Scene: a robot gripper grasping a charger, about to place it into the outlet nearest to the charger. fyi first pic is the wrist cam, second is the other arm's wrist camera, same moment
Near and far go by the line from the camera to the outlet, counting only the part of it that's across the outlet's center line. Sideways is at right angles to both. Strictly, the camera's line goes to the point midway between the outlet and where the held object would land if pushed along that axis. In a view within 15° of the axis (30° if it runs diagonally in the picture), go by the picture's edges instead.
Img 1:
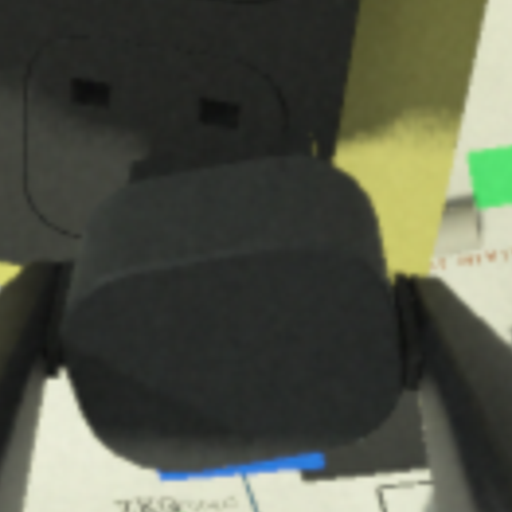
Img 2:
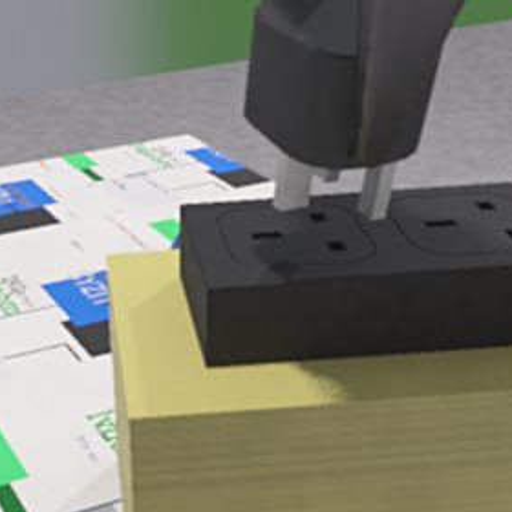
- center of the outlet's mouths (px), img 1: [149, 152]
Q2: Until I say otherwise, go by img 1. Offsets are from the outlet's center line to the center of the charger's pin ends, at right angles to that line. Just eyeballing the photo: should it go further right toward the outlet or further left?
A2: It should go further left.
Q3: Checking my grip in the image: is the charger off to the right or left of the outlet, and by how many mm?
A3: Right, 16.4 mm
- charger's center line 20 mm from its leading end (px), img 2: [329, 122]
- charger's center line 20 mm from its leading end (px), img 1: [234, 275]
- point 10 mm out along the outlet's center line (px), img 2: [296, 197]
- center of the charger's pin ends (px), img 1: [235, 207]
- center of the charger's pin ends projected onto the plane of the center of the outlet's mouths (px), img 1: [248, 163]
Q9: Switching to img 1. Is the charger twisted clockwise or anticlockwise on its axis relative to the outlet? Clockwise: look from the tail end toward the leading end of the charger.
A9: anticlockwise
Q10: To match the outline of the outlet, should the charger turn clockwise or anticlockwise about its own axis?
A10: clockwise
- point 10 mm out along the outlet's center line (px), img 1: [137, 181]
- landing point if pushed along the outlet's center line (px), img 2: [310, 256]
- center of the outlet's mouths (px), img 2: [293, 233]
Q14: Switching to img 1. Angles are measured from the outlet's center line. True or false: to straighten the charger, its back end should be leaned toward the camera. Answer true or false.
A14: false
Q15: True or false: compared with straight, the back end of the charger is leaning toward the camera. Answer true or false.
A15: true
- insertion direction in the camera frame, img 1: [0.04, -0.47, 0.88]
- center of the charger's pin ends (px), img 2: [315, 202]
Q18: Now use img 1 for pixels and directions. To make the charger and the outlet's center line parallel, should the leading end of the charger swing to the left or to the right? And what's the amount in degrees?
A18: 6.5° right
